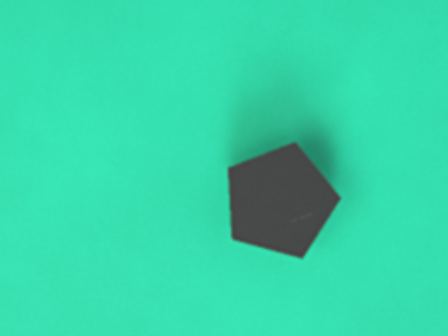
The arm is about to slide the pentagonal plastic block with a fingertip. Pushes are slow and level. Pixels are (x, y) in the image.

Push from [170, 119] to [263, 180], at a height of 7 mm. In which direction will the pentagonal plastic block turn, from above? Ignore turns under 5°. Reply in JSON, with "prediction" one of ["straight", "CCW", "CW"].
{"prediction": "straight"}
